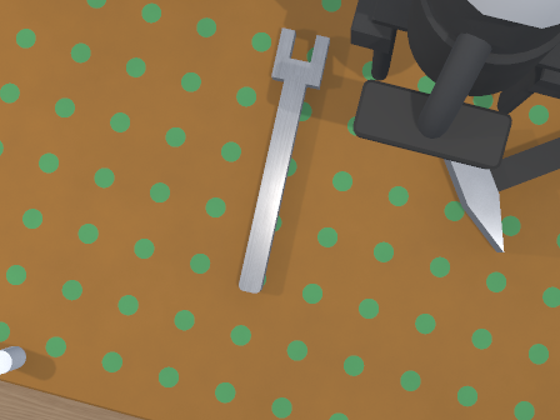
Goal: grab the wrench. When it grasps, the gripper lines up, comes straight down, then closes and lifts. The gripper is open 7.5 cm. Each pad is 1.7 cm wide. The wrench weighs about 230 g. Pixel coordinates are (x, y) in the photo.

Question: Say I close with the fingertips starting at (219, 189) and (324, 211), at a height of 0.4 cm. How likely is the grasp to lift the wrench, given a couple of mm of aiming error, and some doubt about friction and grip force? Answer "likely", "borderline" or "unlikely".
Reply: likely
